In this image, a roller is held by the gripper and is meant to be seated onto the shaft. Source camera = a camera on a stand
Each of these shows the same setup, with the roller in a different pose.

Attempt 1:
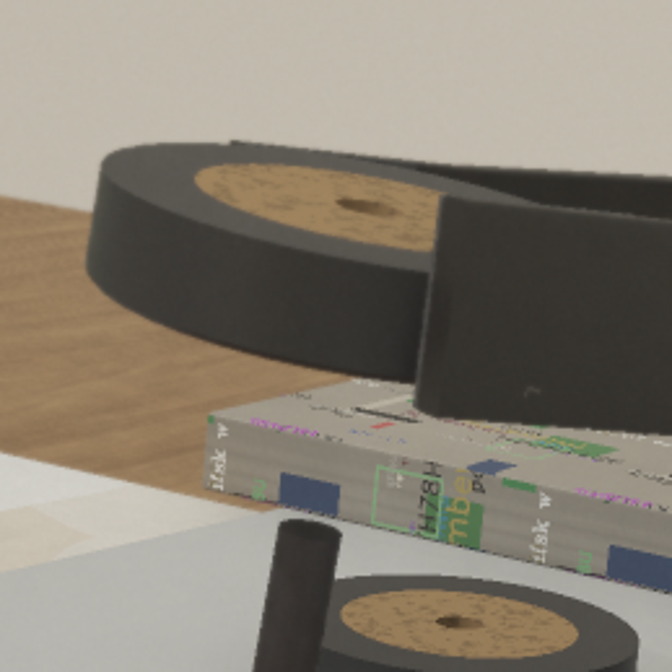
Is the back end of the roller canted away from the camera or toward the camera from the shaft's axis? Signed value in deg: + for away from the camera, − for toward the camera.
0
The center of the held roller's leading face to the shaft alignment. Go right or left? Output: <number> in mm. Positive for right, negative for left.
-0.1
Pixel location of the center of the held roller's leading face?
x=350, y=312
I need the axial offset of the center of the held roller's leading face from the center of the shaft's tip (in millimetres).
25.2 mm

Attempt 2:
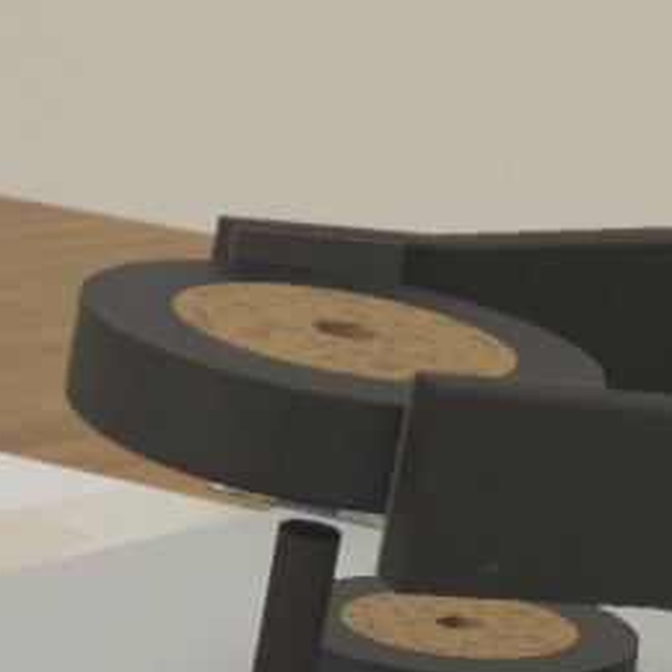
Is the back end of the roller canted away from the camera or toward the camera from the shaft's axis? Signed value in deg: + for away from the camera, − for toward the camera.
0
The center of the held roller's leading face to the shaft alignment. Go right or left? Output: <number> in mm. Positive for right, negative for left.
0.0
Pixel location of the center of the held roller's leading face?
x=328, y=433
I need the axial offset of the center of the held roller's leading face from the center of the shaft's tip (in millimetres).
11.3 mm

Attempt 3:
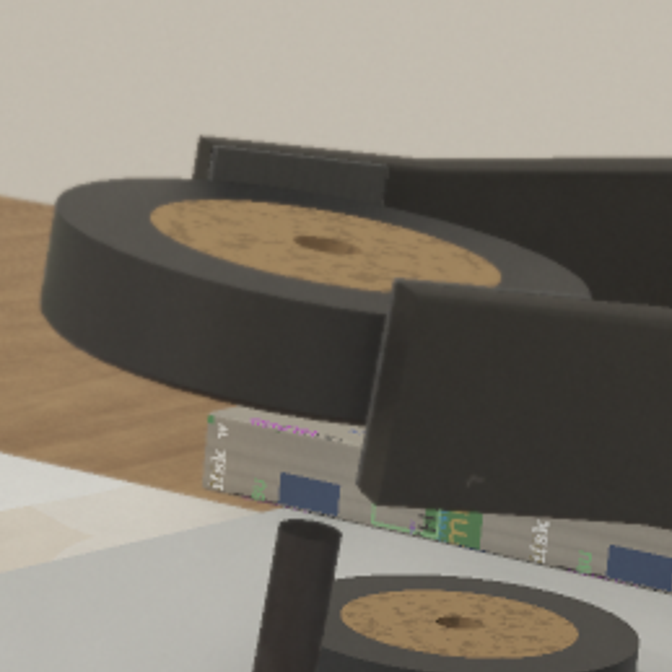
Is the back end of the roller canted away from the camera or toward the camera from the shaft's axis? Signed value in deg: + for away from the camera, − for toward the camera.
0
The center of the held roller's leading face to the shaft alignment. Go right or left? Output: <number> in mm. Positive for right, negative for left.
3.6
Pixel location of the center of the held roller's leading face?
x=308, y=350
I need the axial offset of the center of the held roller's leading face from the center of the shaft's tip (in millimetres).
20.9 mm

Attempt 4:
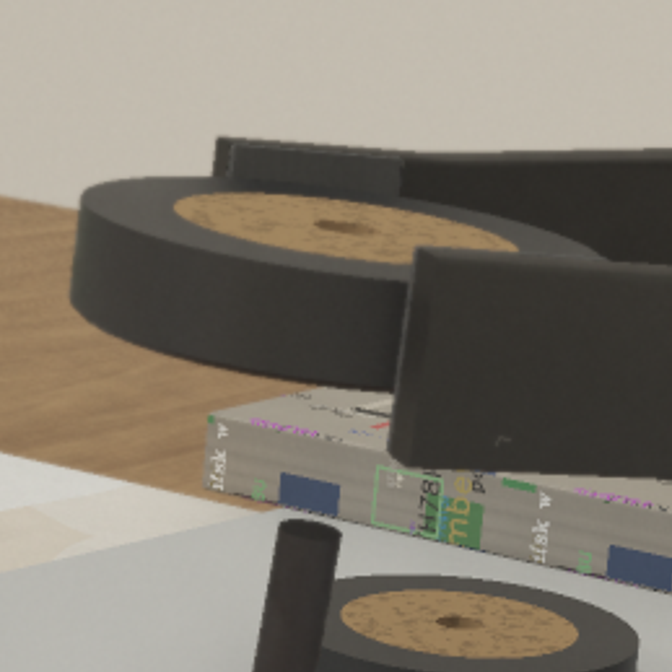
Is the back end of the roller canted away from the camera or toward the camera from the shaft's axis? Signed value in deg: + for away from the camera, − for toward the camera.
2
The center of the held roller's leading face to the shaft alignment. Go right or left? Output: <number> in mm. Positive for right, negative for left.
1.3
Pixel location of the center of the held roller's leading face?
x=333, y=332
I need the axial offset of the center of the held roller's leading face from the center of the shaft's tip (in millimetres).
21.9 mm

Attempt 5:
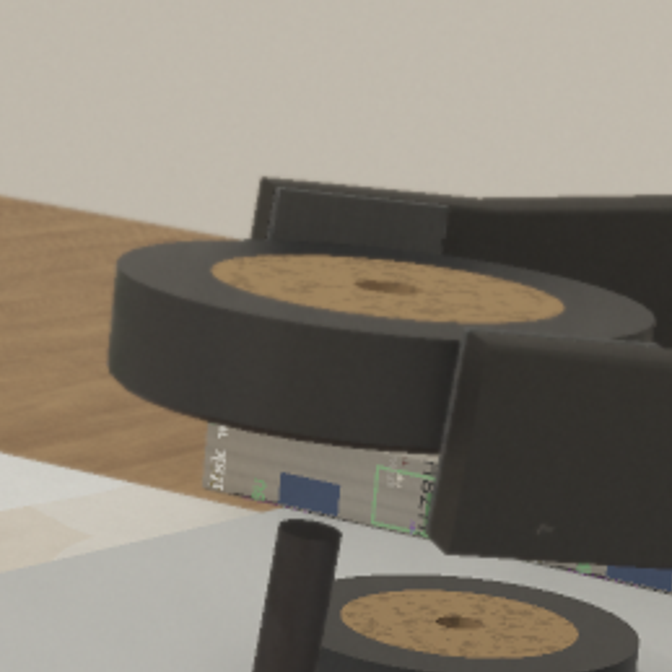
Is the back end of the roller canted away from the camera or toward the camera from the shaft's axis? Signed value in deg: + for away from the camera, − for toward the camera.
3
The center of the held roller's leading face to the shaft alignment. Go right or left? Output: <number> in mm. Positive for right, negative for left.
-4.5
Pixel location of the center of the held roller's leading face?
x=377, y=394
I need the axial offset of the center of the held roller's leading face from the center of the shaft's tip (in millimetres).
17.9 mm

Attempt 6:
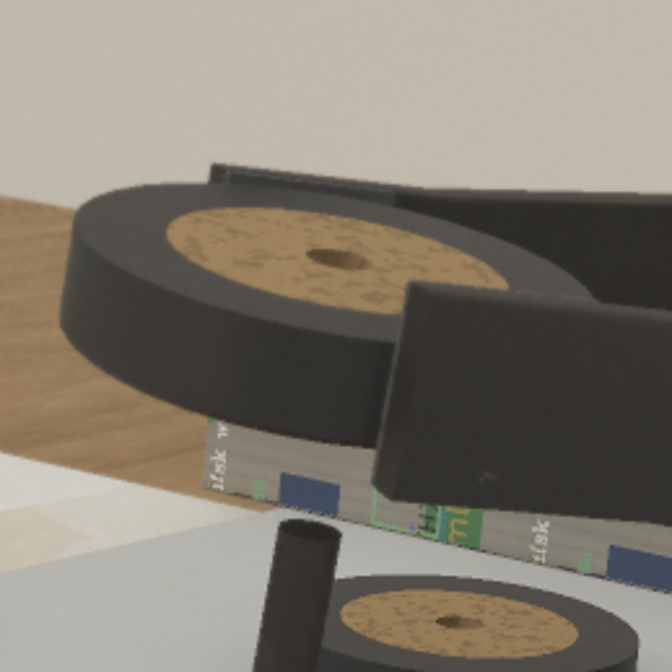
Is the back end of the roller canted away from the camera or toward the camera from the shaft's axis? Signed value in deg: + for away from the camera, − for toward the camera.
-3
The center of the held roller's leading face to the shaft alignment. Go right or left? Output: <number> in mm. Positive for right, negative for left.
2.1
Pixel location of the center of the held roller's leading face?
x=321, y=360
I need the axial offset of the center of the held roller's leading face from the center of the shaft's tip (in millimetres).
18.3 mm

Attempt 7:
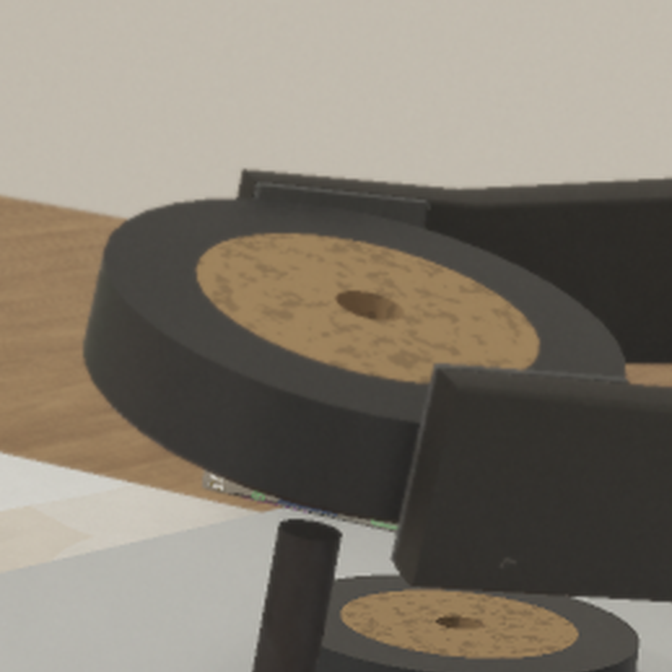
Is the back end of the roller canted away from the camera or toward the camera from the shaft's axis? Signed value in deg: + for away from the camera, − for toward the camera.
-9
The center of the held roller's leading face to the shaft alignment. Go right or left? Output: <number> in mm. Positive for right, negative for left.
-1.2
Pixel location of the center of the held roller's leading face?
x=345, y=402
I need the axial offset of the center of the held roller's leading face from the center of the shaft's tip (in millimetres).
15.2 mm

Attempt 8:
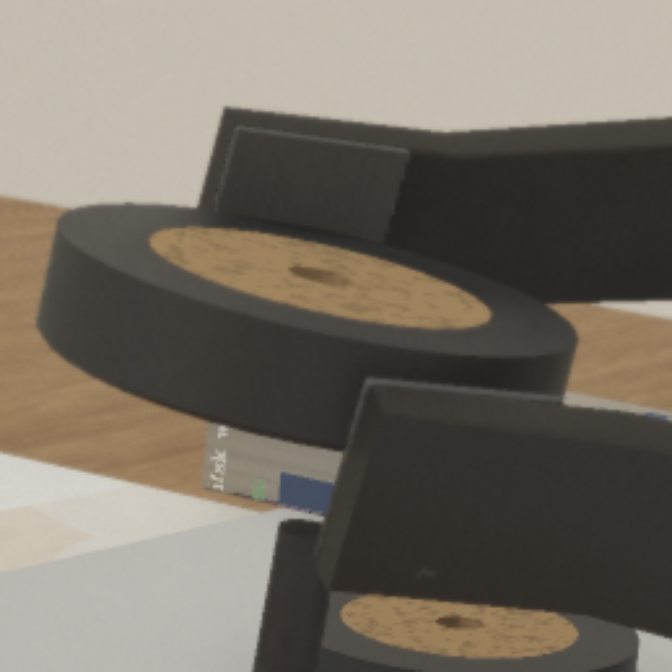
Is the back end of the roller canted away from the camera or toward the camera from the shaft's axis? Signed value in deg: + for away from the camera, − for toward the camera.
1
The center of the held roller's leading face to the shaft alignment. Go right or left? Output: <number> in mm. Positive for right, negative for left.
4.2
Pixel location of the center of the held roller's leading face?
x=298, y=379
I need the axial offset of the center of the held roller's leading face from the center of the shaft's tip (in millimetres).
16.5 mm
